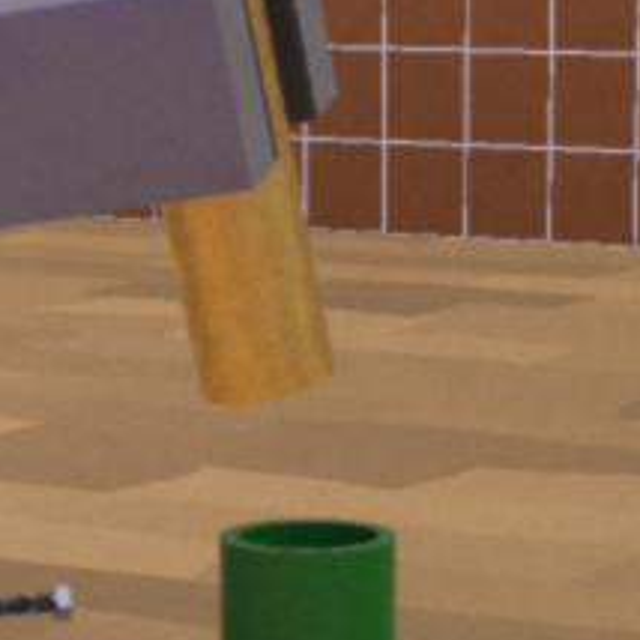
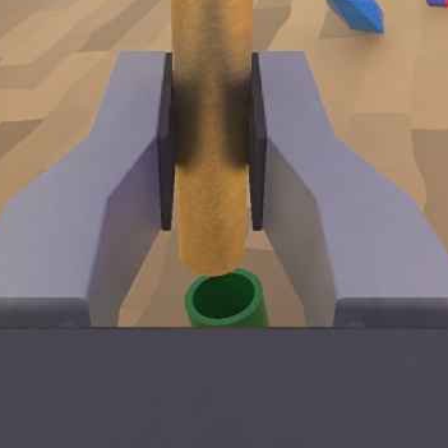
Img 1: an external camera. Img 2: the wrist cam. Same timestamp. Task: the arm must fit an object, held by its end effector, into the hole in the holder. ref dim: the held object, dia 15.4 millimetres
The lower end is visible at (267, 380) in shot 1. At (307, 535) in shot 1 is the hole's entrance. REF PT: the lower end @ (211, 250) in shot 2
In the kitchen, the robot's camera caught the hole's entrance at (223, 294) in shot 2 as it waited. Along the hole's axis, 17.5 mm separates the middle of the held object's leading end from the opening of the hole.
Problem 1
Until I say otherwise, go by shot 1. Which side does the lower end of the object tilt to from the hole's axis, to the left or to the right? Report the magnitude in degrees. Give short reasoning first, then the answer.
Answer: Lower end at (267, 380)
20 mm back along its center line: (232, 209)
If it were straight, that would be at (266, 201)
The difference has a component of 34.3 px to the left
At about 9.07 px/mm, that's 34.3 / 9.07 = 3.8 mm
Its tail end leans asin(3.8 / 20) = 11° that way, so its lower end points to the right
So: 11 degrees right
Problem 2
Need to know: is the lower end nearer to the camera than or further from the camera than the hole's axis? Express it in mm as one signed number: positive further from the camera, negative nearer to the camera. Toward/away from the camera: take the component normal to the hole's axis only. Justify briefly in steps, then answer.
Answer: Shot 1: lower end at (267, 380), hole at (307, 535)
Shot 2: lower end at (211, 250), hole at (223, 294)
Let g be the gap along the axis, d the offset away from shot 1's camera, and s the offset to the right in shot 1
s ≈ -4.5 mm
In shot 1 it looks 17.3 mm out along the axis: 0.98 g + 0.19 d = 17.3
In shot 2 it looks -0.2 mm across the axis (right is positive): -0.99 d - 0.1 s = -0.2
Solving: g = 17.5 mm, d = 0.7 mm
So: 0.7
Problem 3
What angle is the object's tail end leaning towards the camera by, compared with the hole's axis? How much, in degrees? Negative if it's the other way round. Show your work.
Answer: If it were straight, the object would be seen about 81° from end-on
It's seen about 73° from end-on
Its tail end leans 81 - 73 = 8° nearer to the camera, so its lower end points further from the camera
So: 8
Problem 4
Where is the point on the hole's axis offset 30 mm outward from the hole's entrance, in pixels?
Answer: (307, 269)
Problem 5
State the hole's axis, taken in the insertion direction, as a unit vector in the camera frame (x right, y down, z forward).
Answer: [0.01, 0.97, 0.23]
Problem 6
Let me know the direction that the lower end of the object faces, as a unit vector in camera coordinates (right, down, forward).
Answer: [0.21, 0.91, 0.36]
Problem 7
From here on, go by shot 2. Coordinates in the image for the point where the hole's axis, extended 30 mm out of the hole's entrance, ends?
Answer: (200, 195)
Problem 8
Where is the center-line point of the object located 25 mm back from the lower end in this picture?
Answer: (211, 168)
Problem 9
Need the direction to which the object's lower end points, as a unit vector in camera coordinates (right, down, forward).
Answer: [0.00, 0.85, 0.52]
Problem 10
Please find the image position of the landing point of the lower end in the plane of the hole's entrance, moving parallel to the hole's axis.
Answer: (225, 307)
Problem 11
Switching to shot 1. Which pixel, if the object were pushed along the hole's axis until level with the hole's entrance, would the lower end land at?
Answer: (268, 534)
